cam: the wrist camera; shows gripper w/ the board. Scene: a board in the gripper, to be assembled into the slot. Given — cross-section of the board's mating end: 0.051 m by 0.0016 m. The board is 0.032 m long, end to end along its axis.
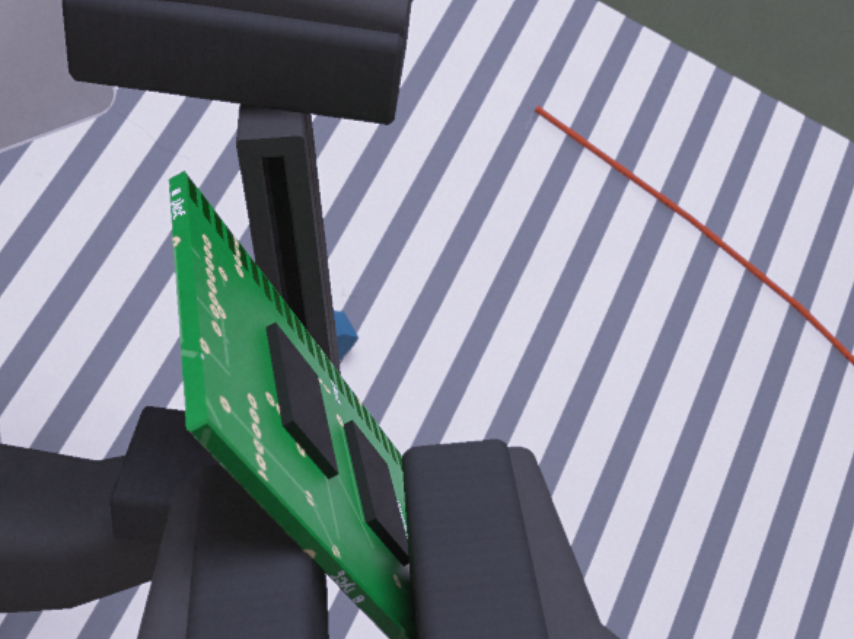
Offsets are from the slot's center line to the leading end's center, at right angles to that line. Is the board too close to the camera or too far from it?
Too close
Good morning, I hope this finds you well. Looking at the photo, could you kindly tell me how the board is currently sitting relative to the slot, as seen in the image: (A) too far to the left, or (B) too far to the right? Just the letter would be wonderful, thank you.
B
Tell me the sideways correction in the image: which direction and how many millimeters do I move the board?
Left, 1.9 mm
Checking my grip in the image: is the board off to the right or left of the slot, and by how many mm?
Right, 1.9 mm
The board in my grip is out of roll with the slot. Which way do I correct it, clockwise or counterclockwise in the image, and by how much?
Clockwise, by 23°.
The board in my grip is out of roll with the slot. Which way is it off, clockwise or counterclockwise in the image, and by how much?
Counterclockwise, by 23°.
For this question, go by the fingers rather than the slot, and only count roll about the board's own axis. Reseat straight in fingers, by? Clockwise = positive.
+23°
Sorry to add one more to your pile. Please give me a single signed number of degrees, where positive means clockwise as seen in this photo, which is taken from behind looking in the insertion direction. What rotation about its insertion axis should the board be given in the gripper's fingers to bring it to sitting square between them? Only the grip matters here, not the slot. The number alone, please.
23
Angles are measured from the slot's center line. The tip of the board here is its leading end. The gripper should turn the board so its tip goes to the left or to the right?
So the tip goes to the right.
